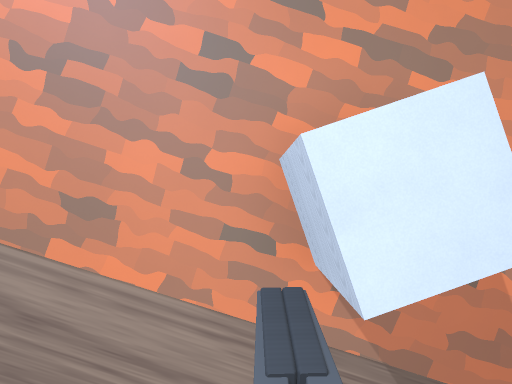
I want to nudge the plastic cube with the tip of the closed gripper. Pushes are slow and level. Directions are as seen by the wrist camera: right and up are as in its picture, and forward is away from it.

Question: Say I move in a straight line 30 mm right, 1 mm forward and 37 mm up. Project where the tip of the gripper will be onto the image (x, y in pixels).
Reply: (368, 202)

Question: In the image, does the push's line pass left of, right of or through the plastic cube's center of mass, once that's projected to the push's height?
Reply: Left of it

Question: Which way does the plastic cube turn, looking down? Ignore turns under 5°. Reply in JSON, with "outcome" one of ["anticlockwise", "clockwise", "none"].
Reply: {"outcome": "clockwise"}

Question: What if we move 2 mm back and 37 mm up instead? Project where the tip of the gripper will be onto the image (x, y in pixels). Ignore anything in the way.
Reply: (281, 201)

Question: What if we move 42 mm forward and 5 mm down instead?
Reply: (273, 281)

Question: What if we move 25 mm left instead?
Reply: (208, 308)

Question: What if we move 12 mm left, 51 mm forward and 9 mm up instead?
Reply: (249, 249)

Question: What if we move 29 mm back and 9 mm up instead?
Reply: (293, 327)

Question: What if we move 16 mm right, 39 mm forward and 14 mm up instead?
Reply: (306, 243)

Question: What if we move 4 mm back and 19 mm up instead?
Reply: (282, 256)
